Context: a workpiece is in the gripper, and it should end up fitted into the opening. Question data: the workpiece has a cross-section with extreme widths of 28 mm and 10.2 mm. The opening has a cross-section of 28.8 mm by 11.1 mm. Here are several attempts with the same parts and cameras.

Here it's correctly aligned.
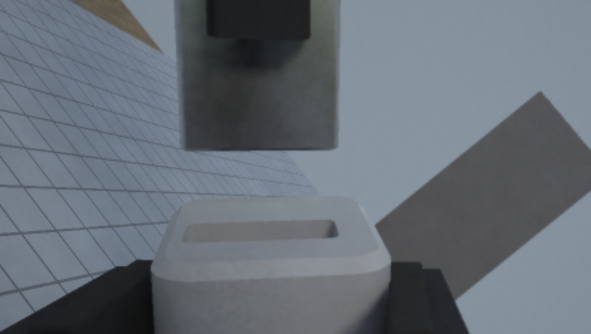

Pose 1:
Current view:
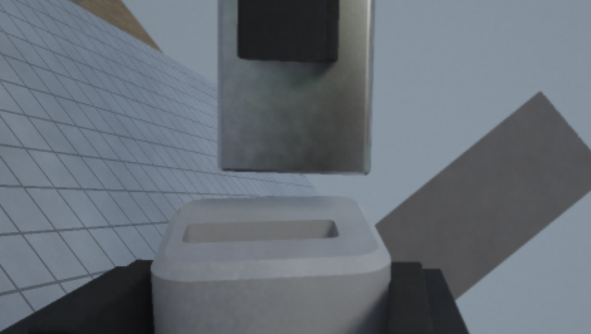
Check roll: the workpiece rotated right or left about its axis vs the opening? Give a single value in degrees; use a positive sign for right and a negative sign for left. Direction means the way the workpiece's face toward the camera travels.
-10

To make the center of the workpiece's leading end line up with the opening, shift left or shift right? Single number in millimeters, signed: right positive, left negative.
-7

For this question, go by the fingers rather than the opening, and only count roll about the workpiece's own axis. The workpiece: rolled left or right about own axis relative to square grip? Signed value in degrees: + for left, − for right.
-3
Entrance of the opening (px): (262, 230)
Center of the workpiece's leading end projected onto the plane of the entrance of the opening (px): (296, 229)

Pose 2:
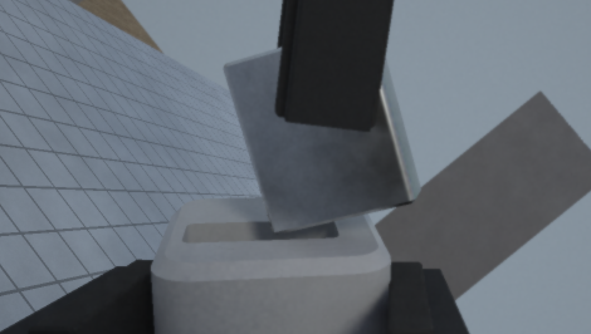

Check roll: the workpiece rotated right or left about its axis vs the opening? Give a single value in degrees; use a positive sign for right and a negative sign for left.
-21

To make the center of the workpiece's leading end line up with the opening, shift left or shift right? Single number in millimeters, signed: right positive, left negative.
-16

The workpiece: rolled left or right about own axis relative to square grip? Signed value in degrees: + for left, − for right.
19
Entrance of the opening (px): (262, 230)
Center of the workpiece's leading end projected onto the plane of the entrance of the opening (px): (348, 236)

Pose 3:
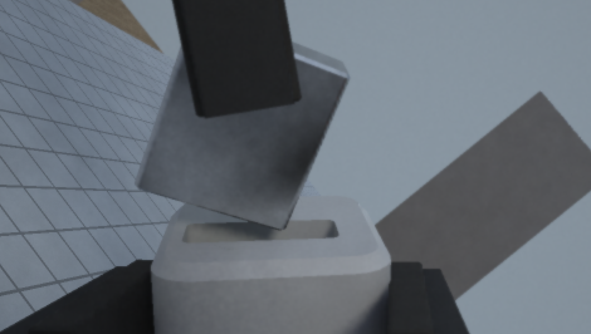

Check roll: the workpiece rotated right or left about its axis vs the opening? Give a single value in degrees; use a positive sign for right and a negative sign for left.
2

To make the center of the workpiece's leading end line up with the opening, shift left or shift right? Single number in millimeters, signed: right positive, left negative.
9

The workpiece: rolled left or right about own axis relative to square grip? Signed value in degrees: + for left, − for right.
-4
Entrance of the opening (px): (262, 230)
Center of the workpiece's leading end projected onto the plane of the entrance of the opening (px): (214, 232)

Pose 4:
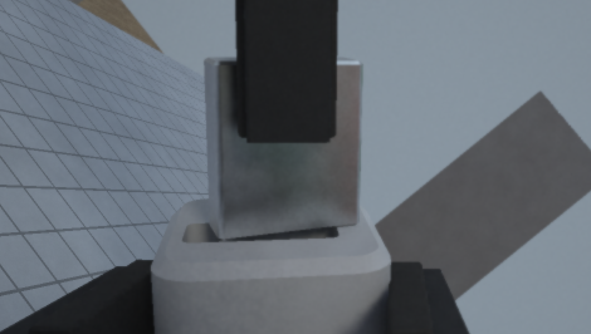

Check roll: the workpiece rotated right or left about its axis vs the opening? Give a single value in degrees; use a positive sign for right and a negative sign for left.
14

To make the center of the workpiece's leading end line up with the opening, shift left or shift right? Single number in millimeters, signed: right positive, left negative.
-5

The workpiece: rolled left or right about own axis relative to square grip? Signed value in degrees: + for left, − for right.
-14
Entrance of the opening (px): (262, 230)
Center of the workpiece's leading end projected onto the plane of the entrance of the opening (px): (285, 226)

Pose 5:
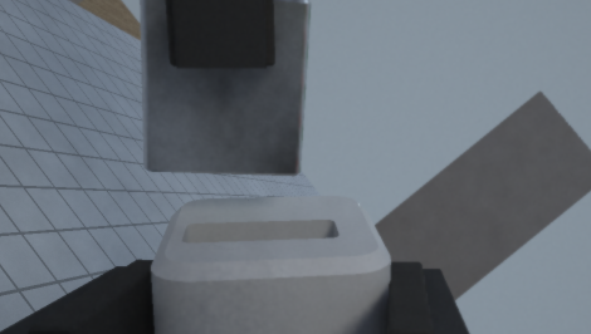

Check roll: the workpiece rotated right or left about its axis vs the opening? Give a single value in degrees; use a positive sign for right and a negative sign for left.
0

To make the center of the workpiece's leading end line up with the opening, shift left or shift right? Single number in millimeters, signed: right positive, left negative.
7

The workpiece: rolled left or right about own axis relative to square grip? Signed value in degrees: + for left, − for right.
0
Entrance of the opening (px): (262, 230)
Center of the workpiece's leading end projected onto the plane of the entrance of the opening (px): (226, 227)

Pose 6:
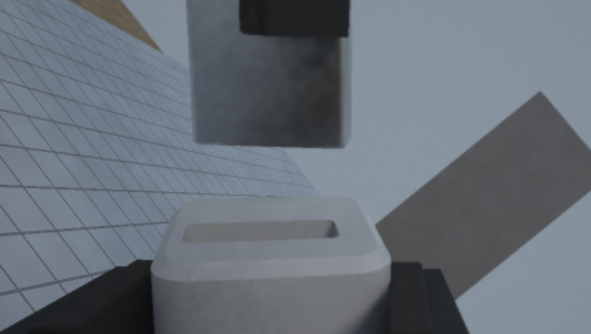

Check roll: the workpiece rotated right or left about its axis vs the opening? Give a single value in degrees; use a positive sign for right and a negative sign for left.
-14

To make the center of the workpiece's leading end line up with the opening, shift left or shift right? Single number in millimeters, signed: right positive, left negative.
-2
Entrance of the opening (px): (262, 230)
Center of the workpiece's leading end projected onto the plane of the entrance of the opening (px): (275, 230)
